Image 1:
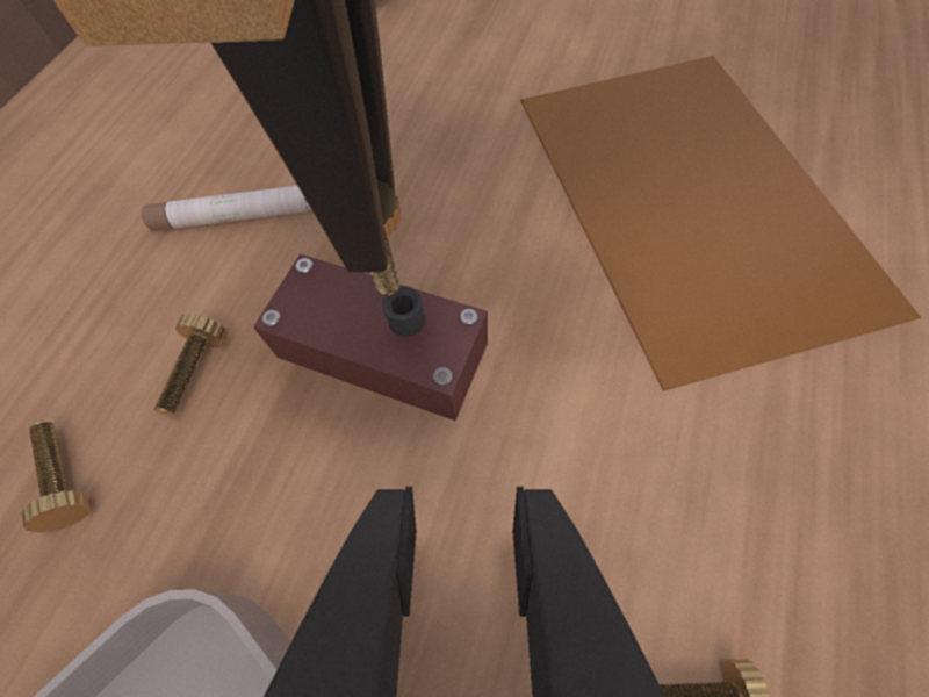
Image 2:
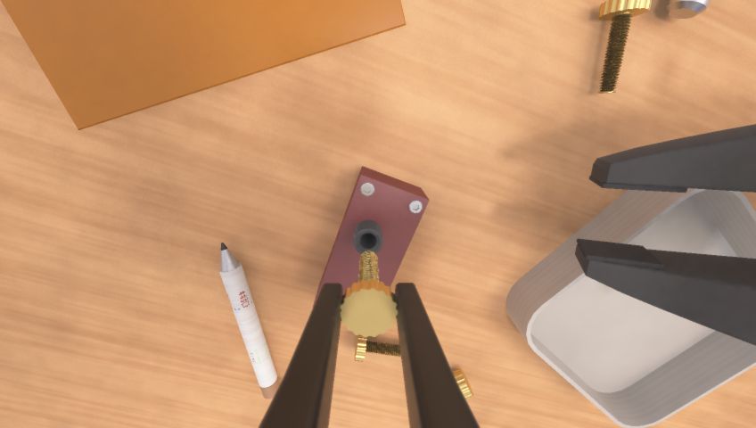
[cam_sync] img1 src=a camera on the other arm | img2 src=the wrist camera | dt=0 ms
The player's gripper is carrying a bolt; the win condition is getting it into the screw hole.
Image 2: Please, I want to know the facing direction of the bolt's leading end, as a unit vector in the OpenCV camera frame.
[-0.03, -0.33, 0.94]

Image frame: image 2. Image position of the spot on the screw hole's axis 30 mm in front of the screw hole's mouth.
x=368, y=273

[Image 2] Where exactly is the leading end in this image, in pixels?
x=368, y=258

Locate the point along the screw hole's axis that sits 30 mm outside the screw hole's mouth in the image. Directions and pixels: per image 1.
x=387, y=250

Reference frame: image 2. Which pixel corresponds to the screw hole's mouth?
x=368, y=242

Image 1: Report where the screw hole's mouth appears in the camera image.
x=401, y=302

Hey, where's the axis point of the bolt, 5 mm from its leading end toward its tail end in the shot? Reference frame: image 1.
x=385, y=277

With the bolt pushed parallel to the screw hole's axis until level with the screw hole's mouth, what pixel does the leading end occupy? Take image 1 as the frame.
x=393, y=303

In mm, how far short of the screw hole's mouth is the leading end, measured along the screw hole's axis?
11.0 mm

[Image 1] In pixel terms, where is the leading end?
x=388, y=285

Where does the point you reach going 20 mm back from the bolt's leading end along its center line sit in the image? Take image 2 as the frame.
x=368, y=281

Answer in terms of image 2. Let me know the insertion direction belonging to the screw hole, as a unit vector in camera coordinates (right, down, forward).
[-0.03, -0.33, 0.94]

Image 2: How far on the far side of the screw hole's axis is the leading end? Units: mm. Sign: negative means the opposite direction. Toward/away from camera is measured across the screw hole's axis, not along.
3.0

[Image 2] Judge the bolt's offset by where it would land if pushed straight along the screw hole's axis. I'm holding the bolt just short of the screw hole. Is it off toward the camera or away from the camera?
It's off away from the camera.

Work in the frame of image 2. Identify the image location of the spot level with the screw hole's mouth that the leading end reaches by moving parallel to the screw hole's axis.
x=368, y=248
